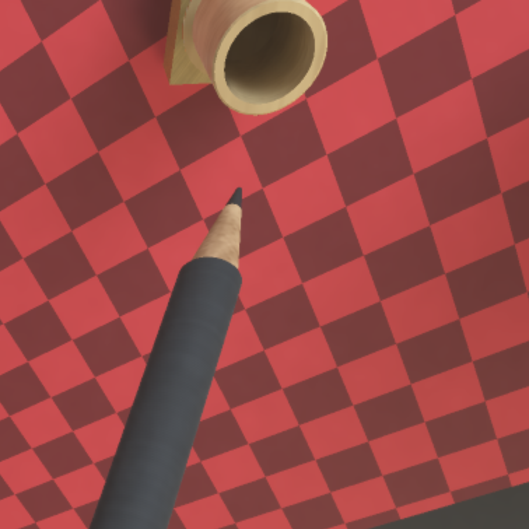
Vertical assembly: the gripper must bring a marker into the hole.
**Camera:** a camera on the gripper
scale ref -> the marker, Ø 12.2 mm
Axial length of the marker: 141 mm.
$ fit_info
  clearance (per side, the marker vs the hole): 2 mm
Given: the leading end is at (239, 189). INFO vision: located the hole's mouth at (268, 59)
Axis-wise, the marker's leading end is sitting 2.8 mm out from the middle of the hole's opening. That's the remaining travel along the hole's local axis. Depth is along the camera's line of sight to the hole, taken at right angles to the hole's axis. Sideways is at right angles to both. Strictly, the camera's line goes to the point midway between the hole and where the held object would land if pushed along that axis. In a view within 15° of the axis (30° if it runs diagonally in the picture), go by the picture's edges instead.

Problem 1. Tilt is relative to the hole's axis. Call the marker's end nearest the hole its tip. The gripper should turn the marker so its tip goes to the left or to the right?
So the tip goes to the left.
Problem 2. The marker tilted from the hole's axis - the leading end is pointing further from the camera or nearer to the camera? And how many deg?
nearer, 8 degrees
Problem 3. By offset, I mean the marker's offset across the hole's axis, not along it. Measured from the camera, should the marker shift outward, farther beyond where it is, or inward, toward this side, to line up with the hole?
Inward
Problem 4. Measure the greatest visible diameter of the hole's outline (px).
103 px
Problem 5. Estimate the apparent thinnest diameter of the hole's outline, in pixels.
78 px
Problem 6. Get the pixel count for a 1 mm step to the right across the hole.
6.3
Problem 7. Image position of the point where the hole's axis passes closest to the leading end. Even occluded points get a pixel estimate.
(271, 63)
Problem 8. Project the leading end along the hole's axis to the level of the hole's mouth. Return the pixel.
(237, 184)
